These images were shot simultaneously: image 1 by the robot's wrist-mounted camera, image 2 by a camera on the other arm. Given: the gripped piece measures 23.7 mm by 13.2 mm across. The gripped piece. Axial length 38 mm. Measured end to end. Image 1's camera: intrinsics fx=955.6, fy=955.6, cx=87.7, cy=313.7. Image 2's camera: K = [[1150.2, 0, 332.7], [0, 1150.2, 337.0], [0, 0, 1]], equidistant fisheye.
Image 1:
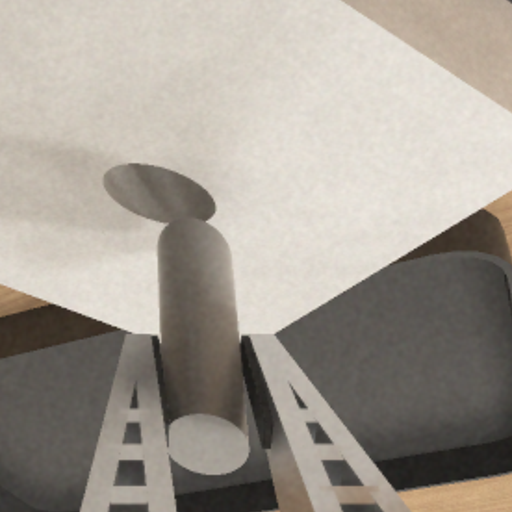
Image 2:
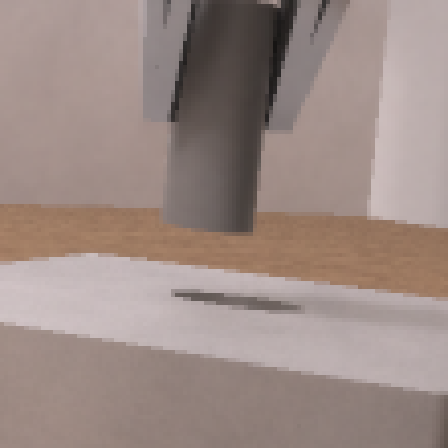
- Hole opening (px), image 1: (160, 195)
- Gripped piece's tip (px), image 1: (195, 257)
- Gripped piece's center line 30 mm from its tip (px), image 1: (204, 403)
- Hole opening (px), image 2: (237, 301)
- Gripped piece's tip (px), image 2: (205, 226)
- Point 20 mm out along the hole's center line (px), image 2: (248, 183)
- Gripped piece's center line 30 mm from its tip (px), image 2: (223, 50)
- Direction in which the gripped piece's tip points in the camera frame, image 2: [-0.11, 0.98, 0.16]
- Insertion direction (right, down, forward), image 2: [-0.10, 0.98, 0.16]
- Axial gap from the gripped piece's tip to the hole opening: 12.1 mm
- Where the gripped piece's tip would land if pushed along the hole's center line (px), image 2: (199, 296)
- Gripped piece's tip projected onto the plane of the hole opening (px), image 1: (191, 205)
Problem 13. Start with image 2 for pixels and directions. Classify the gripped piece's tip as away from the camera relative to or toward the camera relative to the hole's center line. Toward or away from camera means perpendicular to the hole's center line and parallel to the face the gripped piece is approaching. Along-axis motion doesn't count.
Away
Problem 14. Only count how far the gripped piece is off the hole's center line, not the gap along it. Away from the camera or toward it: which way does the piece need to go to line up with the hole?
toward
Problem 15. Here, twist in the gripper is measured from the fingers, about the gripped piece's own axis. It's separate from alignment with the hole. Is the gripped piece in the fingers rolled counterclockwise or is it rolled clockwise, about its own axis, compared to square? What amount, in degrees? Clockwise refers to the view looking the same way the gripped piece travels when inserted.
Counterclockwise, 16°
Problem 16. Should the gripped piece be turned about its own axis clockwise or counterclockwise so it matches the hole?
Counterclockwise
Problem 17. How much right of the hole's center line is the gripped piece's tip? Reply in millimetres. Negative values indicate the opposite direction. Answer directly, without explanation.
-6.5
